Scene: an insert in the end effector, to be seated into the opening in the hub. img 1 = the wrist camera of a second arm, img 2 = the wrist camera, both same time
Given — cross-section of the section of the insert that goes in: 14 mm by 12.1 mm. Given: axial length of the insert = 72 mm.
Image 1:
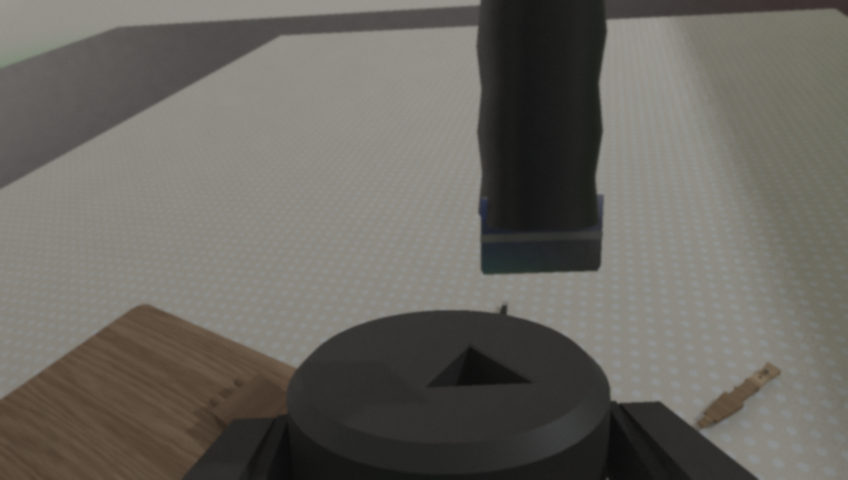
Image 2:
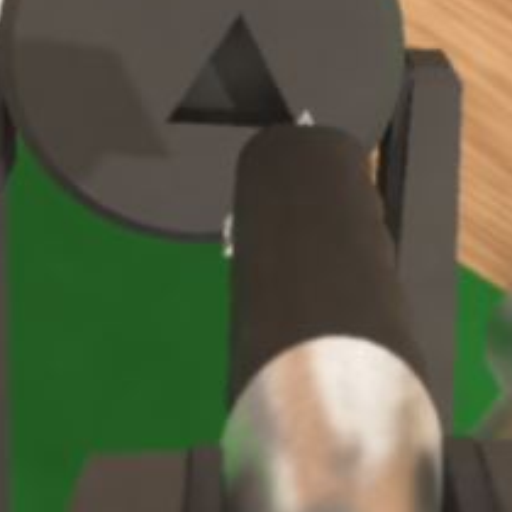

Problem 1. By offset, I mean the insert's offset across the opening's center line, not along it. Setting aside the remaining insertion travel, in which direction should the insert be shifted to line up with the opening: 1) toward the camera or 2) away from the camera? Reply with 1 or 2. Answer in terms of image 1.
2
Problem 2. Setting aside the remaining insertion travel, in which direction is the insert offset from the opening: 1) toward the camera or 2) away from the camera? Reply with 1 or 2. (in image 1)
1
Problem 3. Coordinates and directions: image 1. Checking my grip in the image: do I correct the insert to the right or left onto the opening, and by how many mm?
Left, 7.5 mm
